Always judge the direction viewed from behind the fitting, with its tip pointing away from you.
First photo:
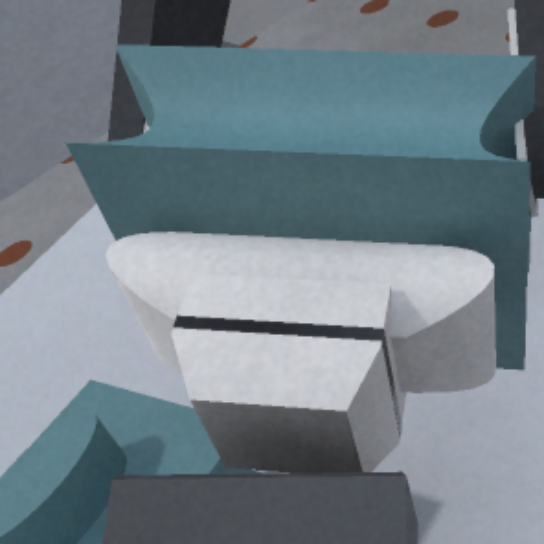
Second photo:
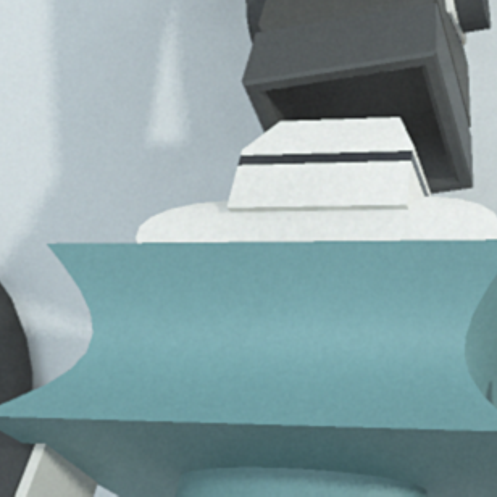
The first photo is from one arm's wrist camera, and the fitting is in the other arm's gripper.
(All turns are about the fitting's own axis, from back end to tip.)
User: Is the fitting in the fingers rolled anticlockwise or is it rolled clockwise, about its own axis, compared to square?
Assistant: anticlockwise
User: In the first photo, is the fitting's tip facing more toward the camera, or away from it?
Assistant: toward
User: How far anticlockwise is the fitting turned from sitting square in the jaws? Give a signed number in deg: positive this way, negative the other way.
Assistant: 7
